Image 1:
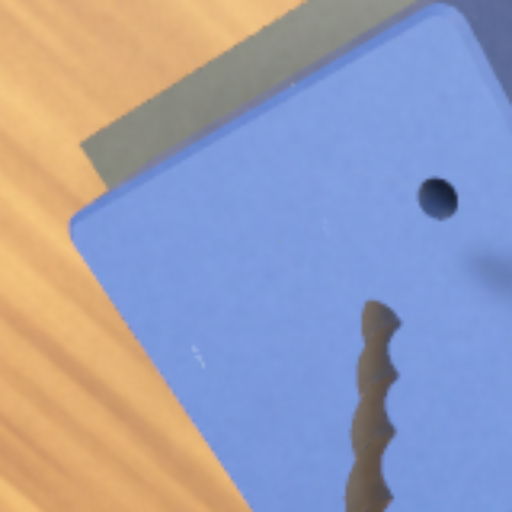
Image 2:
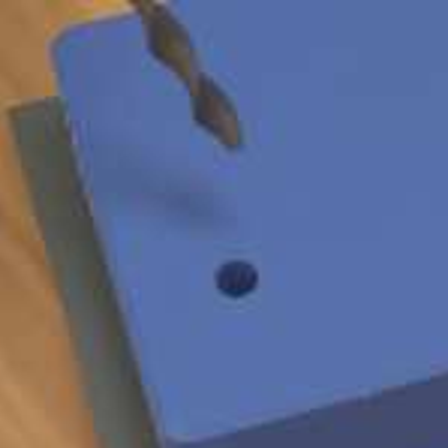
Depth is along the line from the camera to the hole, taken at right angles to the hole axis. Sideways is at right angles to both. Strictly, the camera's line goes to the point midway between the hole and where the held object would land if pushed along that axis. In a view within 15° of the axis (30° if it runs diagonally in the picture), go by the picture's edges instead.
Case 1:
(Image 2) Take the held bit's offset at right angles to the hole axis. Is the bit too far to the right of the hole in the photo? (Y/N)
Y

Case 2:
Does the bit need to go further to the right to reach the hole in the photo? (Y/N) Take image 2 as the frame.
N

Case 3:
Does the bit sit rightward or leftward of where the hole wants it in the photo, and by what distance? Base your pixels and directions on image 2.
Rightward, 1.5 mm

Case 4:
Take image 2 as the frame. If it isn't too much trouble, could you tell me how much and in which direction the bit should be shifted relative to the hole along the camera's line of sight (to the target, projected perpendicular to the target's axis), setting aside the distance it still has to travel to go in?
4.1 mm toward the camera

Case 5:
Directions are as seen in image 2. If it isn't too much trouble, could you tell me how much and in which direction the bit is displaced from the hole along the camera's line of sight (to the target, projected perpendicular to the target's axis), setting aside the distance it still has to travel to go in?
4.1 mm away from the camera

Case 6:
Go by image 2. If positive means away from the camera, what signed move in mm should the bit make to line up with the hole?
-4.1 mm

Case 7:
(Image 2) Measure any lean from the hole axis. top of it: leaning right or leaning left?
left

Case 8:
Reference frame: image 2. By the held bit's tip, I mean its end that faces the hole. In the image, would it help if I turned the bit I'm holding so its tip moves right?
No

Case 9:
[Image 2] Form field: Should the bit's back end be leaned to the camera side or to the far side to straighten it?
The back end should be leaned 9.9° to the camera side.

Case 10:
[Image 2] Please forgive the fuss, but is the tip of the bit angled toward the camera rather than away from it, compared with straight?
Yes

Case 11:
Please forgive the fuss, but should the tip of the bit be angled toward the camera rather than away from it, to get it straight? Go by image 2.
No
